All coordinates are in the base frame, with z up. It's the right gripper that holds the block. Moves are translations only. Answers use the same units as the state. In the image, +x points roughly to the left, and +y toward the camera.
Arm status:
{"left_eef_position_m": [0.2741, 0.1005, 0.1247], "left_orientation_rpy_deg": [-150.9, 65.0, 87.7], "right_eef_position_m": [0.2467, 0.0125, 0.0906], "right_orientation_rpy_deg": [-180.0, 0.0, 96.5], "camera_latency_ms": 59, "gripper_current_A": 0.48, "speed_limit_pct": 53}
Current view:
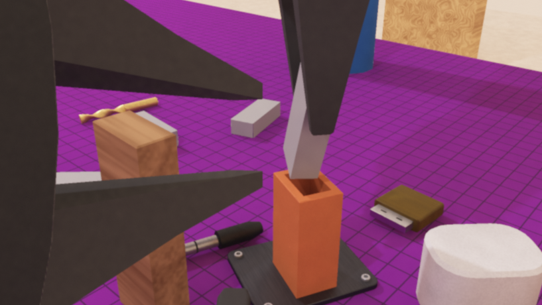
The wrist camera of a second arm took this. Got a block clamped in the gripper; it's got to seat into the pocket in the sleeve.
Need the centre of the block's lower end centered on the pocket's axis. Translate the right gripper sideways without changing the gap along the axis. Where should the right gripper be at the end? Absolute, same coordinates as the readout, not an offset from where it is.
[0.2438, 0.0187, 0.0906]
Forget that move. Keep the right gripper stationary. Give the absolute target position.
[0.2467, 0.0125, 0.0906]
